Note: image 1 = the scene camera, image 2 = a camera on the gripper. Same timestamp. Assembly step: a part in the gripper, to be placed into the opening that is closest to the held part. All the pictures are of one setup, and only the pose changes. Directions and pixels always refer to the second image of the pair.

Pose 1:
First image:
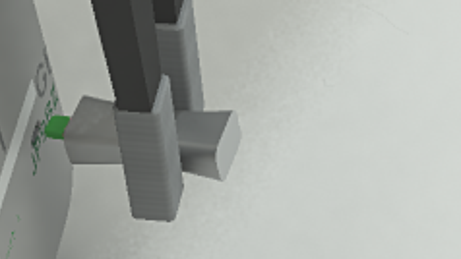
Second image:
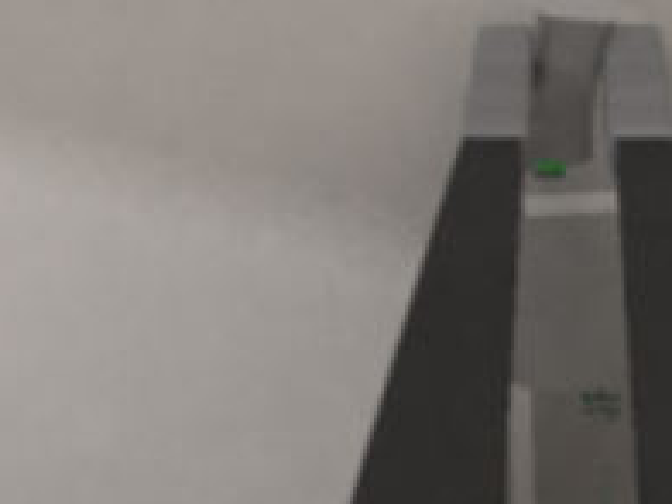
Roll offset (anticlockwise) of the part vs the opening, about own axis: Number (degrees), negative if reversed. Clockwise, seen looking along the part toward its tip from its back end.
-5.0
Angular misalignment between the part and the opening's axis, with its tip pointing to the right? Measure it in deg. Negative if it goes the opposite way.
-7.0
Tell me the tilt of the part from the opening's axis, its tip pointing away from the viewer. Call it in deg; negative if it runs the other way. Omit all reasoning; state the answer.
6.3
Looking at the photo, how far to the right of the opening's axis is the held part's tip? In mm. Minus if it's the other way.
0.3
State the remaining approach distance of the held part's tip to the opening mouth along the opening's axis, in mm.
3.2 mm

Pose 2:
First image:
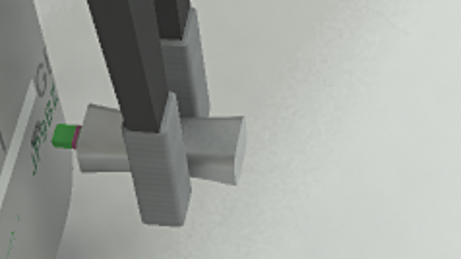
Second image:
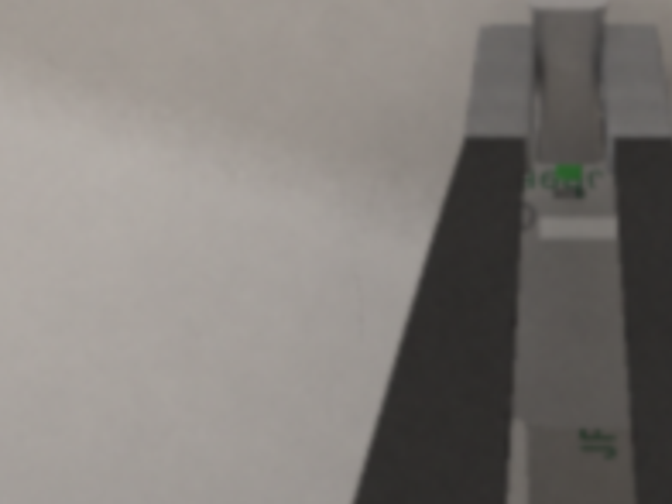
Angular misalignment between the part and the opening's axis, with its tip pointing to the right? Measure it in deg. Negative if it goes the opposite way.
0.0
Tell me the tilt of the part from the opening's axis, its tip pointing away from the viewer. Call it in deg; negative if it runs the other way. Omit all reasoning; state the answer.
0.0
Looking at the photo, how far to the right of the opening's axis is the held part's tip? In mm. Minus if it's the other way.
0.0
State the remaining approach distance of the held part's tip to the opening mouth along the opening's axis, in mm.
3.7 mm
